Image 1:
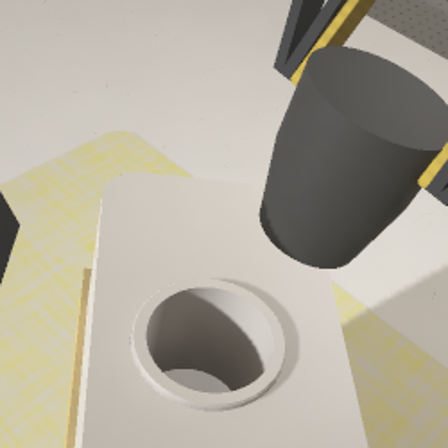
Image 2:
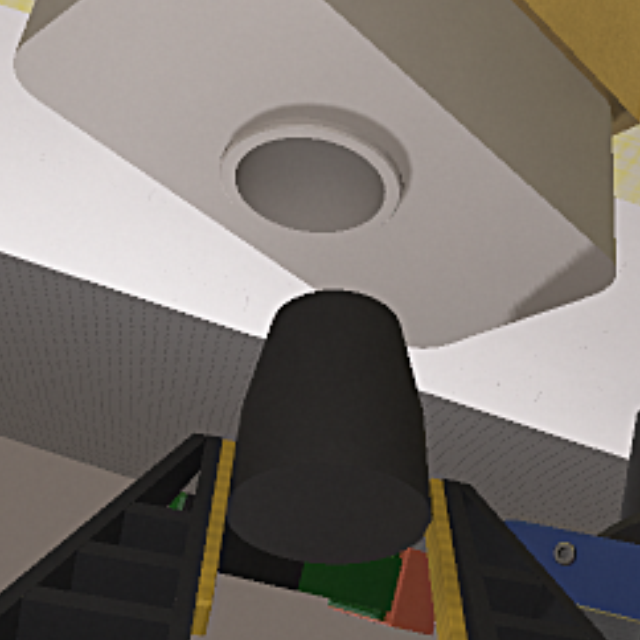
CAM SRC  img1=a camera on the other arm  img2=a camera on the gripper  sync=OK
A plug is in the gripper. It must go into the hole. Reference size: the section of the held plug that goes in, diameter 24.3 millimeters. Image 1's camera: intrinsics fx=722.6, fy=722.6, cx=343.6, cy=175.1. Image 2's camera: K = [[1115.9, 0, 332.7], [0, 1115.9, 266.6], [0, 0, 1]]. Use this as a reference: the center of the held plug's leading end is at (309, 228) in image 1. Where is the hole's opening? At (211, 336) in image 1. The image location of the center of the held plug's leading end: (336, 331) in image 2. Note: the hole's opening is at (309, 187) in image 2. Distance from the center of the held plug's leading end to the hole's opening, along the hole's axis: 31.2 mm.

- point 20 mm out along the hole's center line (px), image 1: (233, 268)
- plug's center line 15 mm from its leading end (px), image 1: (345, 164)
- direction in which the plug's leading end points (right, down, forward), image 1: [-0.42, 0.74, 0.53]
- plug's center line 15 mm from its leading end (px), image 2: (332, 421)
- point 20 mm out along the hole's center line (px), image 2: (293, 289)
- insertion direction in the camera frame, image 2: [0.12, -0.82, 0.56]
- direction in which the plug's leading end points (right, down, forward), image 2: [0.04, -0.76, 0.65]
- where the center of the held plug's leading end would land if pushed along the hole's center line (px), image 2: (359, 161)
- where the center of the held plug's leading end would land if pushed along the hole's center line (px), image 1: (266, 337)

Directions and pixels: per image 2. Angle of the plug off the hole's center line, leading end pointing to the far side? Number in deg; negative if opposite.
7

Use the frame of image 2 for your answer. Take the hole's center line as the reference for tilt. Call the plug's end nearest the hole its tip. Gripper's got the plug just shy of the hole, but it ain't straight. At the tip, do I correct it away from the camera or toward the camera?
Toward

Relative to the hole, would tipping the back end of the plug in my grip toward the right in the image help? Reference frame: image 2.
No

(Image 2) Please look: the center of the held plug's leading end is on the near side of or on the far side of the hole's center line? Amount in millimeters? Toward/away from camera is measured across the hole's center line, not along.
near side, 8.4 mm

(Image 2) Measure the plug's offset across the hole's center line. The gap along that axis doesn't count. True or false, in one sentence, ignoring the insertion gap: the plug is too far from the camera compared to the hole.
False, it is not too far from the camera.

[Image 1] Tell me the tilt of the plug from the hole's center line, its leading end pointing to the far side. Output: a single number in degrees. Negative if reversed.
-4

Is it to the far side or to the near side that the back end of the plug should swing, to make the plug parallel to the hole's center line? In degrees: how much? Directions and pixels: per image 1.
near side, 4 degrees
